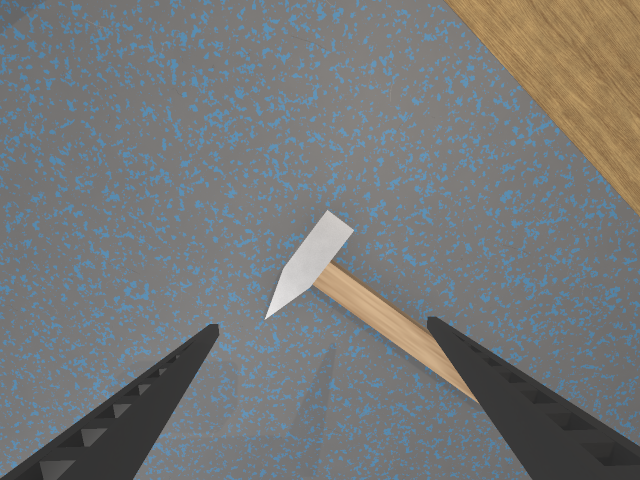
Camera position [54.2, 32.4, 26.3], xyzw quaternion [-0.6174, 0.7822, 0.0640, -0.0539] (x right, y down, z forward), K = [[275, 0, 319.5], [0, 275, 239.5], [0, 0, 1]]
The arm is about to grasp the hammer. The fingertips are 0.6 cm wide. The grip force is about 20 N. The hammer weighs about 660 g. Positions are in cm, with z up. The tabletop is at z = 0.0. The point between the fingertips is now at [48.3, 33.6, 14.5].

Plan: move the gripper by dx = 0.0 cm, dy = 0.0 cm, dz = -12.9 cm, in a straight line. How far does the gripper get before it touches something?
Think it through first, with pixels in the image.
Path of the gripper's tip: [323, 325] to [320, 259]
Height above the table: 14.5 cm to 1.6 cm
Nothing is in the way.
Answer: All the way
